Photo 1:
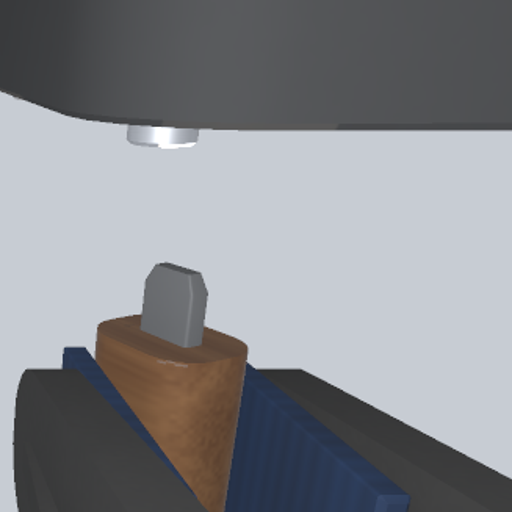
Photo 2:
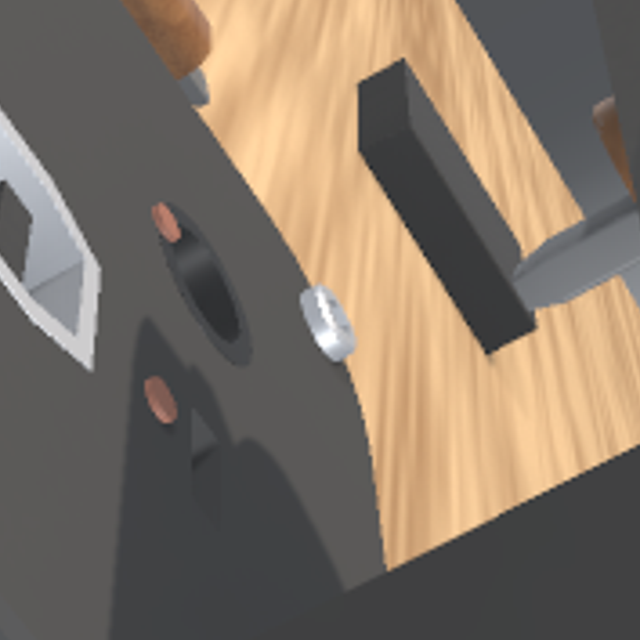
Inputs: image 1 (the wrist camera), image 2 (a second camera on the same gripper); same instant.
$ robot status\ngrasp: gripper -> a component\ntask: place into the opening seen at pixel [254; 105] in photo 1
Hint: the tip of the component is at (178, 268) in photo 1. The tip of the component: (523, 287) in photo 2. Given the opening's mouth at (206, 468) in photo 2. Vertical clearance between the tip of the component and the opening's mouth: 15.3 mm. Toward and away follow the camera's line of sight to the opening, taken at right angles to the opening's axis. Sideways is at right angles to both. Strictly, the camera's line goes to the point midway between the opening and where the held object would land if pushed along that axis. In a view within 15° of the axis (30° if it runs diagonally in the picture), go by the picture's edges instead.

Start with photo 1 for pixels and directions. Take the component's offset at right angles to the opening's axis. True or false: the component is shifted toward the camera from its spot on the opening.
False

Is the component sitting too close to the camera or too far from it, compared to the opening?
Too far

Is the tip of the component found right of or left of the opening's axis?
Left

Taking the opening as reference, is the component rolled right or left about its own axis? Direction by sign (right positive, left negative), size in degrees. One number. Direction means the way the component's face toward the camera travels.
25.5

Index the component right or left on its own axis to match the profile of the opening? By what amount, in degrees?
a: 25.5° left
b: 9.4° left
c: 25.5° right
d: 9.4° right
a

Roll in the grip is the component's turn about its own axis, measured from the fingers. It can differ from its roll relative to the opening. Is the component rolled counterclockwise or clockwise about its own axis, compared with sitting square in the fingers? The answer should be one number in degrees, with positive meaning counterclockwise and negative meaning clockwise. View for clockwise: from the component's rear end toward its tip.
-25.5
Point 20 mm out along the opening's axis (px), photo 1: (222, 332)
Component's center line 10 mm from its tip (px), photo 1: (166, 366)
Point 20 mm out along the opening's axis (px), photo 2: (607, 257)
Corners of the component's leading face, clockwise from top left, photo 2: (517, 264), (534, 295), (529, 312), (510, 280)
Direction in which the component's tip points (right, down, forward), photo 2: [-0.85, 0.51, 0.16]
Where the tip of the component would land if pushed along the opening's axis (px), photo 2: (235, 439)
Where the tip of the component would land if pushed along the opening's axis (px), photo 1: (198, 100)
